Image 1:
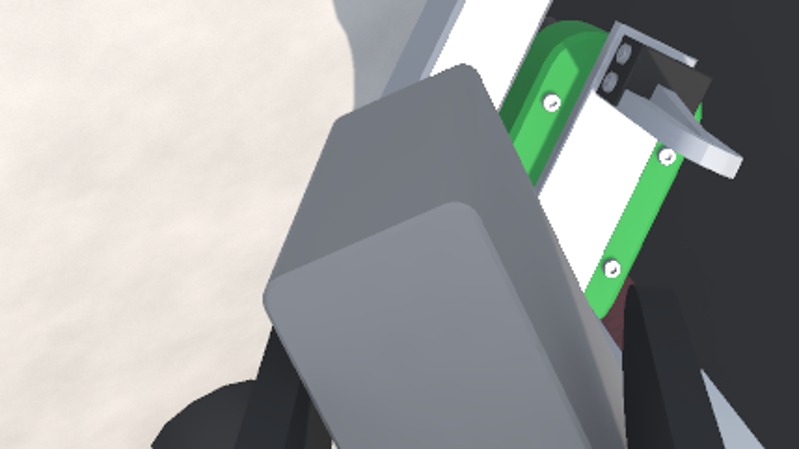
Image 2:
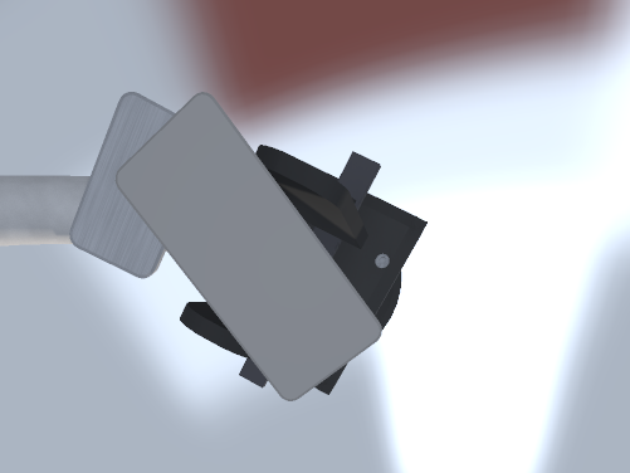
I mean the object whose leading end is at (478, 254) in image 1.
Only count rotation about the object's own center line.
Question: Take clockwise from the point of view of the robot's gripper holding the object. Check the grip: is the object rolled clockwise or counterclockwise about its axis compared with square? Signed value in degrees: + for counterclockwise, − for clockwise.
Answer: 25
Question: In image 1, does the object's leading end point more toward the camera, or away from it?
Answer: Away
